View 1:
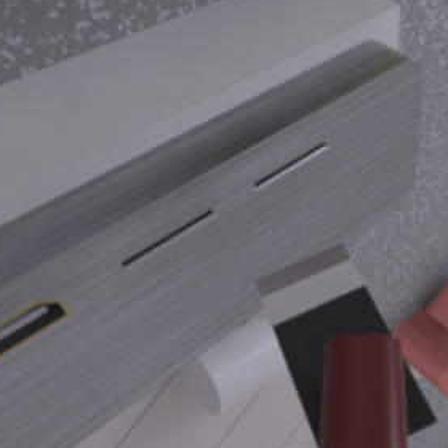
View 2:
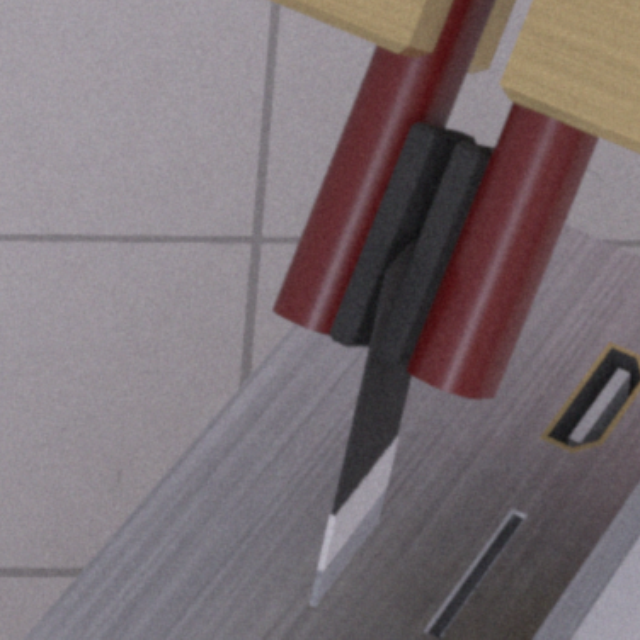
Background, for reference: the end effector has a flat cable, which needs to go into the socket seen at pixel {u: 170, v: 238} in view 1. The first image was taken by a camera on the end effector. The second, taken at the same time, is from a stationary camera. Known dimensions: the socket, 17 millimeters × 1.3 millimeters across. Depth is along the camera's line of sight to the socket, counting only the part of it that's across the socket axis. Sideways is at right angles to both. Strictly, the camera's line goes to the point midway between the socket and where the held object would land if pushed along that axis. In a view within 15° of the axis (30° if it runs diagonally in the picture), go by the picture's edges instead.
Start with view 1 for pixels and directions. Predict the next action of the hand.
Tilt the flat cable's back end 20° up in the image and 9° away from the camera, pivoting on its tip. Turn it 9° clockwise, as seen from its back end. Shift the flat cable 11.2 mm down in the image and 11.0 mm toward the camera. Then slide it straight in.
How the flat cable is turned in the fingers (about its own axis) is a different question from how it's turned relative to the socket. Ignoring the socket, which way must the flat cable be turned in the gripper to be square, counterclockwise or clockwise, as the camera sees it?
It must be turned clockwise in the gripper.
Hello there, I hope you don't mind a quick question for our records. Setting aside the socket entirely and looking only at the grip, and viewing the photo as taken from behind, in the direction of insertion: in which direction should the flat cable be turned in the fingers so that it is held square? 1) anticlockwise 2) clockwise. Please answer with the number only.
2
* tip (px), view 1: (299, 262)
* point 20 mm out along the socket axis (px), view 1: (244, 308)
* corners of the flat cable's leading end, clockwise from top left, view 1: (255, 280), (341, 242), (342, 244), (256, 282)
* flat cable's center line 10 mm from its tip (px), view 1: (319, 306)
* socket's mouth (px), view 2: (476, 572)
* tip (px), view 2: (345, 561)
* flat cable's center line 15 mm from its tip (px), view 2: (376, 427)
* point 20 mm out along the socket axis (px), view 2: (480, 447)
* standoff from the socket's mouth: 14.9 mm
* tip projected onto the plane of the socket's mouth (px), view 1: (247, 218)
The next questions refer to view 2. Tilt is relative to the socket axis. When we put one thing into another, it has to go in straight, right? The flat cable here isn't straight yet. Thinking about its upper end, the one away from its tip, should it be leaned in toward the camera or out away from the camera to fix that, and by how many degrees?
In toward the camera, 19 degrees.
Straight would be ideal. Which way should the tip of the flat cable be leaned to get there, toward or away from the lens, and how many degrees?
Away from the lens, 19°
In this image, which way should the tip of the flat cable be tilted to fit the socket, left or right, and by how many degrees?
Right, 11 degrees
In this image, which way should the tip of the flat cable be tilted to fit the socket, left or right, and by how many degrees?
Right, 11 degrees
